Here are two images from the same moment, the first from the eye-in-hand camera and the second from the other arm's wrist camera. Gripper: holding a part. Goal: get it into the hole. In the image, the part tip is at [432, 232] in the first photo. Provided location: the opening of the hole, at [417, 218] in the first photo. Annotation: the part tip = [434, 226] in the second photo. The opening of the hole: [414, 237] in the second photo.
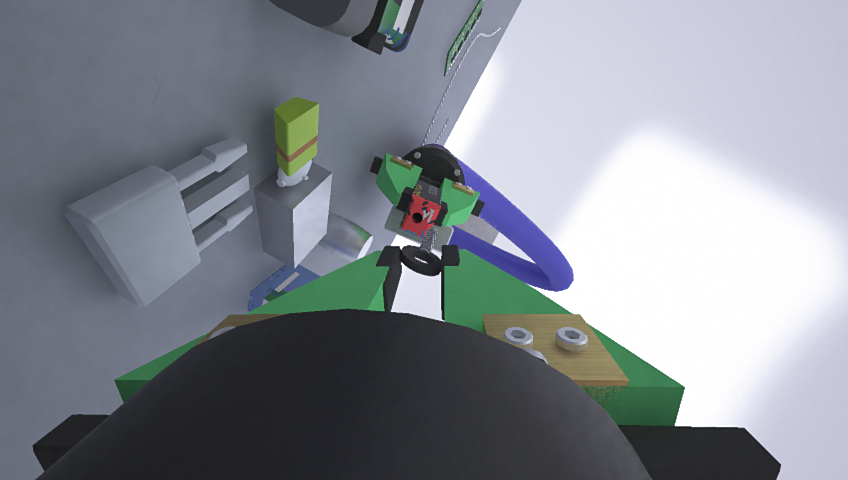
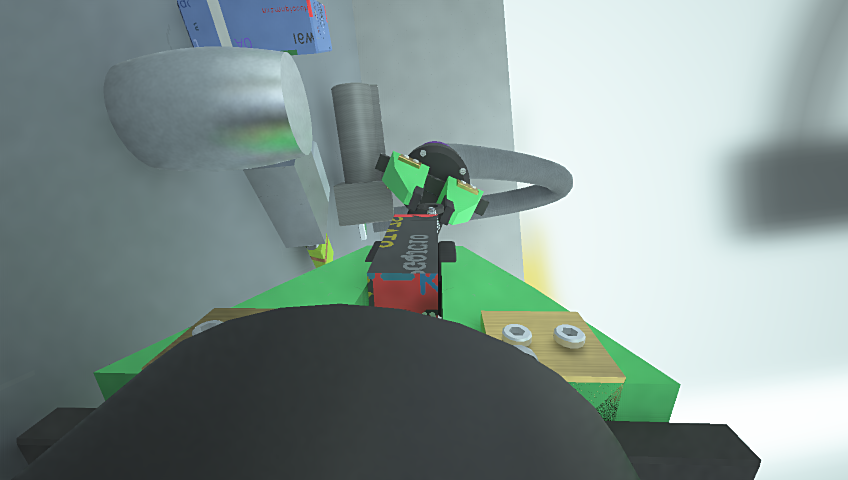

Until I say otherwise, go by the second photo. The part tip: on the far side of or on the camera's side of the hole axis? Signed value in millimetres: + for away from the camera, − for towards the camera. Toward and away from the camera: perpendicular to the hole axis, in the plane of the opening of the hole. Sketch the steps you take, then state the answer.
Leading end at [434, 226], hole at [414, 237]
Gap along the axis ≈ 28.0 mm
Pushed straight in, it lands at [433, 247]
Its miss has a component of 7.4 px away from the camera
Scale that way ≈ 2.33 px/mm
Offset = 7.4 / 2.33 = 3.2 mm
Answer: 3.2
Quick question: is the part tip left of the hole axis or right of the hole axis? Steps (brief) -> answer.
Leading end at [434, 226], hole at [414, 237]
Gap along the axis ≈ 28.0 mm
Pushed straight in, it lands at [433, 247]
Its miss has a component of 20.5 px right
Scale that way ≈ 2.48 px/mm
Offset = 20.5 / 2.48 = 8.3 mm
Answer: Right
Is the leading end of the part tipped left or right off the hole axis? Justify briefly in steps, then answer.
Leading end at [434, 226]
30 mm back along its center line: [430, 210]
If it were straight, that would be at [435, 211]
The difference has a component of 4.3 px left
At about 1.76 px/mm, that's 4.3 / 1.76 = 2.4 mm
Its back end leans asin(2.4 / 30) = 5° that way, so its leading end points right
Answer: Right
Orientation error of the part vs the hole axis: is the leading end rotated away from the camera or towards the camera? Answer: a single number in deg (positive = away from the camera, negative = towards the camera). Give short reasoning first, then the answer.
Leading end at [434, 226]
30 mm back along its center line: [430, 210]
If it were straight, that would be at [435, 211]
The difference has a component of 0.1 px towards the camera
At about 1.71 px/mm, that's 0.1 / 1.71 = 0.1 mm
Its back end leans asin(0.1 / 30) = 0° that way
Answer: 0
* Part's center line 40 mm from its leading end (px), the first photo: [418, 266]
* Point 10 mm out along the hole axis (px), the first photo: [415, 223]
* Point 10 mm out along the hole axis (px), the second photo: [416, 229]
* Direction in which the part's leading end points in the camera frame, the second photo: [0.04, 0.34, -0.94]
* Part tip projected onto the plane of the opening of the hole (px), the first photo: [433, 216]
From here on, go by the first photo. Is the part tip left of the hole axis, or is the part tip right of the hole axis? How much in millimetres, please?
Right, 8.5 mm
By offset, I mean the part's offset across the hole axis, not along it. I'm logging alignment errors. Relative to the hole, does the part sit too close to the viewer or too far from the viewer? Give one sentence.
It sits too close to the viewer.
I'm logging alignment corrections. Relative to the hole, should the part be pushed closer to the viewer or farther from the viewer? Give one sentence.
It should be pushed farther from the viewer.
